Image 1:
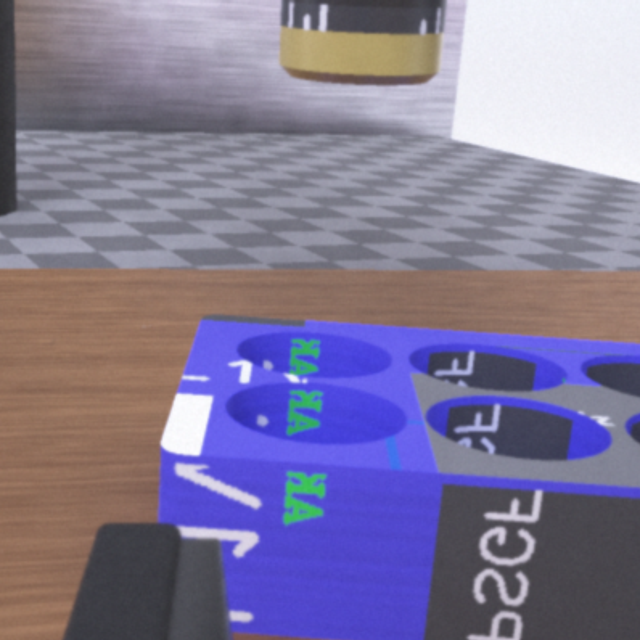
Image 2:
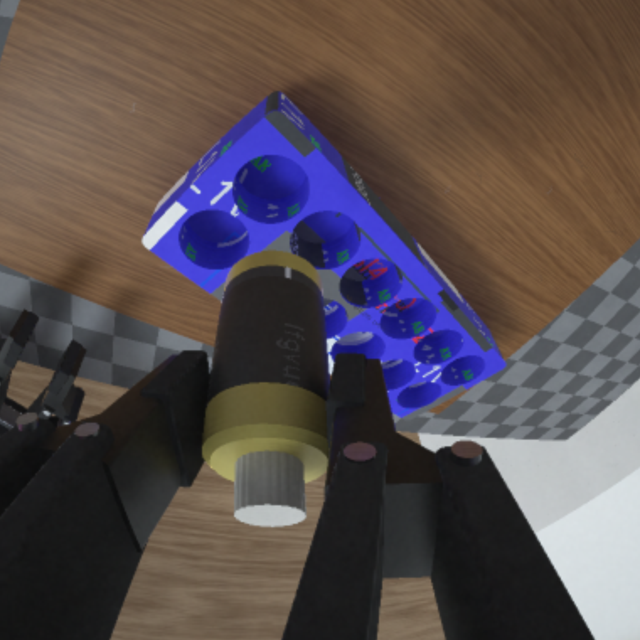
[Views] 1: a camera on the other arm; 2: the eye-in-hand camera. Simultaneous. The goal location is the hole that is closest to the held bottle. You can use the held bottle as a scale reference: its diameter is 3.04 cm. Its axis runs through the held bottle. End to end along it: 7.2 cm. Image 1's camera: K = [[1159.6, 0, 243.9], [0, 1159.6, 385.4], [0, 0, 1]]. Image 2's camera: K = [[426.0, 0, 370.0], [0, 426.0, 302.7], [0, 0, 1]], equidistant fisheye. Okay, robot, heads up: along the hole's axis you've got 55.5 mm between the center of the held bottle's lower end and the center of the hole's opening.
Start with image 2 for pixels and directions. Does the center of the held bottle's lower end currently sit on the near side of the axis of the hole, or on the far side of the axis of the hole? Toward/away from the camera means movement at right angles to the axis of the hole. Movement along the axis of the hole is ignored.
far side
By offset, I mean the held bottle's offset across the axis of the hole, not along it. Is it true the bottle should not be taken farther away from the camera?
Yes
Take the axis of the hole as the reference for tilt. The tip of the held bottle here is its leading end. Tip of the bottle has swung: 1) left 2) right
2
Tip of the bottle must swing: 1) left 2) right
1
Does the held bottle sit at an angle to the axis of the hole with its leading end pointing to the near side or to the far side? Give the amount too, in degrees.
1 degree to the near side
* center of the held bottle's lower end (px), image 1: (358, 77)
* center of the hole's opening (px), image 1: (314, 353)
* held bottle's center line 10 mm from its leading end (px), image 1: (362, 22)
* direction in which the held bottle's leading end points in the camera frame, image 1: [-0.03, 0.93, 0.35]
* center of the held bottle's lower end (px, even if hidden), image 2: (274, 285)
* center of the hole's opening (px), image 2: (271, 190)
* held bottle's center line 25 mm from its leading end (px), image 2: (271, 346)
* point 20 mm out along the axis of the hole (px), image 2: (270, 215)
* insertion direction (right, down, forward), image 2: [-0.18, -0.68, 0.71]
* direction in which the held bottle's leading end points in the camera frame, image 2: [-0.13, -0.69, 0.72]
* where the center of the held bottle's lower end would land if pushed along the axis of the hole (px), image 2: (274, 199)
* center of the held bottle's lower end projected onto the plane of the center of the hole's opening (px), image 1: (334, 357)
